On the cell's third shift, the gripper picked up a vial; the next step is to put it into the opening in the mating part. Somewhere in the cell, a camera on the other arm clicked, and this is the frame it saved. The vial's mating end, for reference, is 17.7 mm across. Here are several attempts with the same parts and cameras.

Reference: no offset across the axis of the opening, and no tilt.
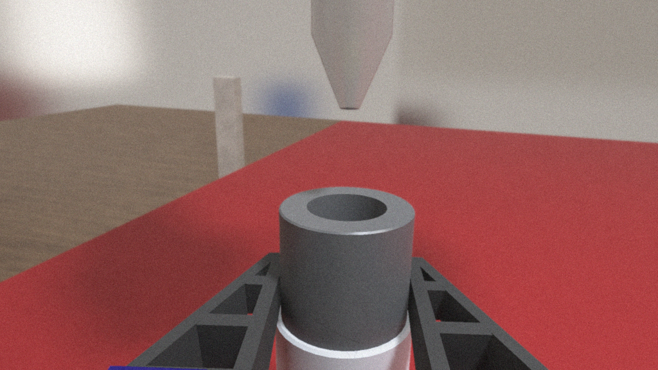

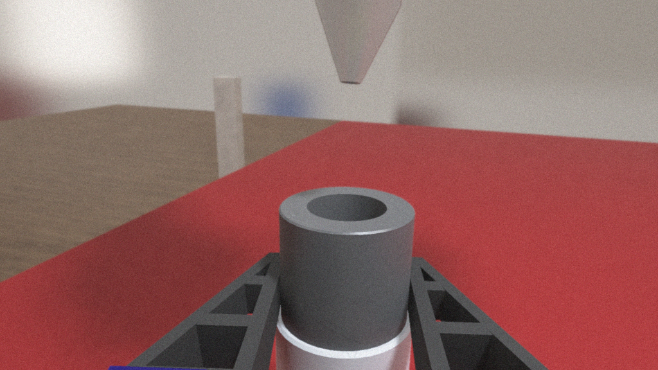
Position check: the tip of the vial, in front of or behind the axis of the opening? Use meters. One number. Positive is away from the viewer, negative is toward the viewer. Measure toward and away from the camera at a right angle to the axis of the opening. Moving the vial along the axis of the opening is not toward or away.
-0.005
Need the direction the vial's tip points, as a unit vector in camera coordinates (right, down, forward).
[-0.08, 0.94, 0.34]

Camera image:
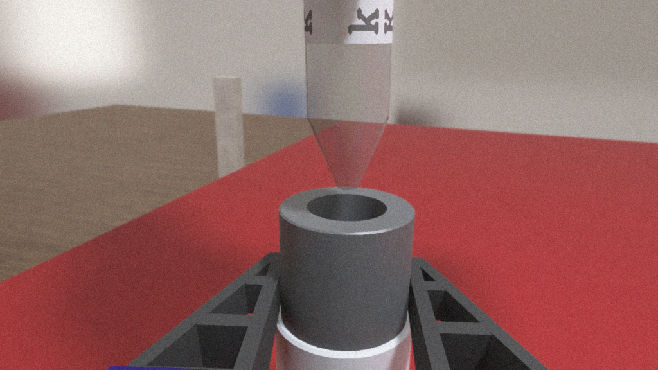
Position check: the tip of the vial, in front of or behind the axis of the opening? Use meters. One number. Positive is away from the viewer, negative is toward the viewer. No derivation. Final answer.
-0.005
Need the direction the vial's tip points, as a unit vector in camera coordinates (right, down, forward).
[0.00, 0.95, 0.32]

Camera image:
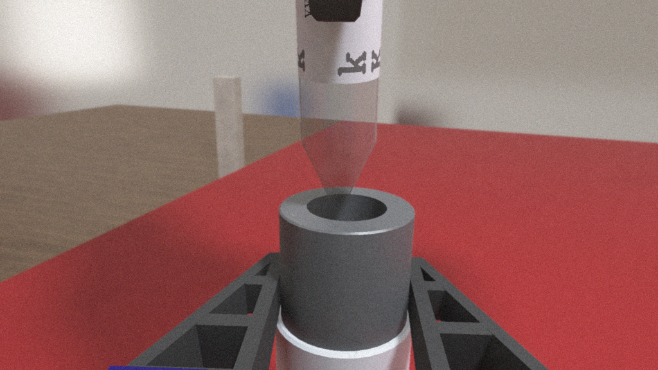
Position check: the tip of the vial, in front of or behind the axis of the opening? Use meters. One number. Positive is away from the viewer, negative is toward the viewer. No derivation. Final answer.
0.004
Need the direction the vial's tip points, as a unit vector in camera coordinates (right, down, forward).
[0.00, 0.90, 0.44]

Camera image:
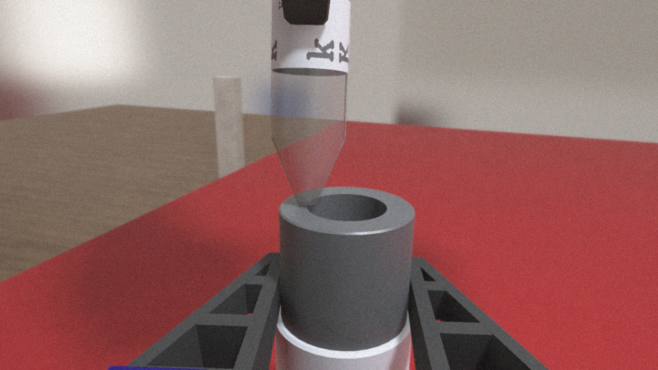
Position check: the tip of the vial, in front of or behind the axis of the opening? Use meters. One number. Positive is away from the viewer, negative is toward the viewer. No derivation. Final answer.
0.001
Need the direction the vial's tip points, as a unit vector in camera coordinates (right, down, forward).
[-0.03, 0.99, 0.15]

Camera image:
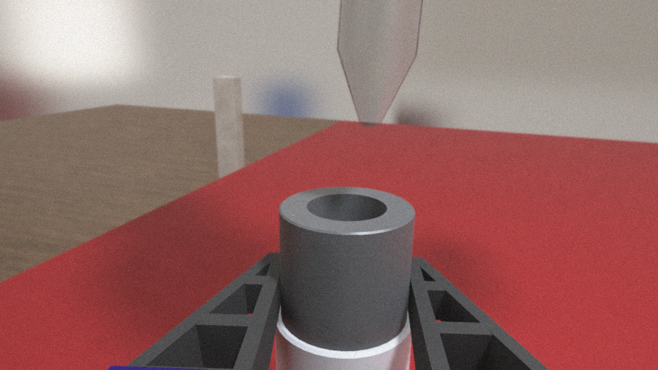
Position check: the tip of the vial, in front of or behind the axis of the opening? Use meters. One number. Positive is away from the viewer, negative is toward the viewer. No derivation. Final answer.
0.000
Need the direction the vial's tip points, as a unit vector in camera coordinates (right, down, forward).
[-0.08, 0.97, 0.25]

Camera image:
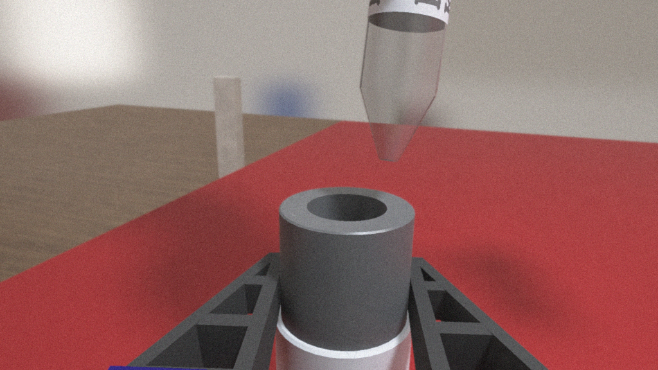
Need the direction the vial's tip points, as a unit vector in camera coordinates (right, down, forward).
[-0.12, 0.98, 0.13]

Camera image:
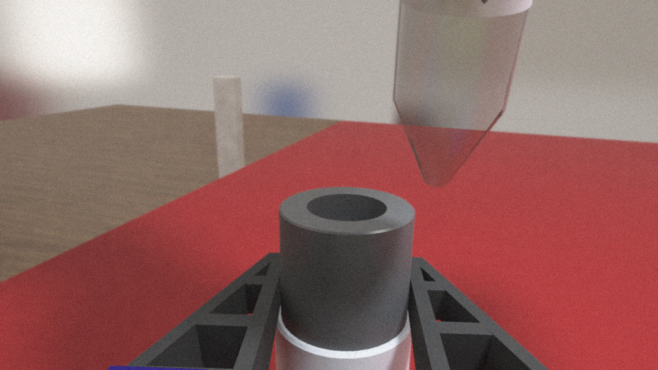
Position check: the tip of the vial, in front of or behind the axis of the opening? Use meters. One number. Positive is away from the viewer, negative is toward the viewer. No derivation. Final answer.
-0.022
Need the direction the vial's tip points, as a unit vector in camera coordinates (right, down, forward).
[0.01, 0.80, 0.60]
